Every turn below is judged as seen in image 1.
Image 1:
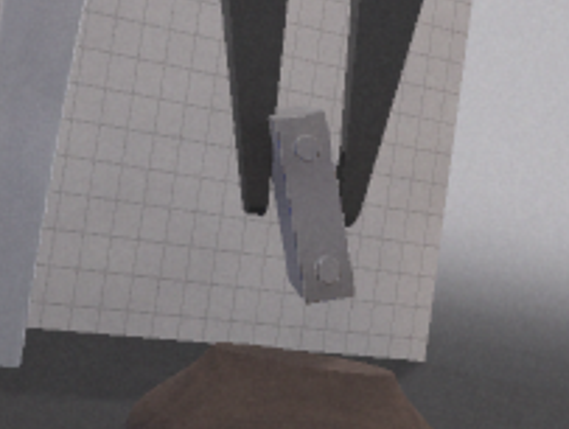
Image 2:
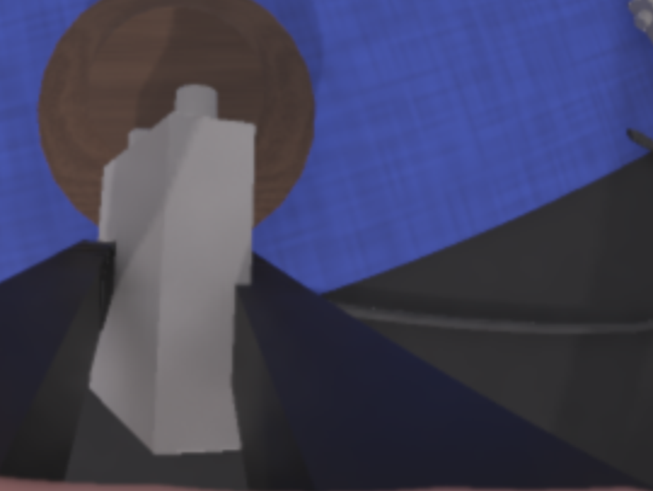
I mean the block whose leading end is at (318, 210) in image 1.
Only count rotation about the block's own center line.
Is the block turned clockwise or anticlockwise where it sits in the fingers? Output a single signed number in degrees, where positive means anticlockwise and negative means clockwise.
17
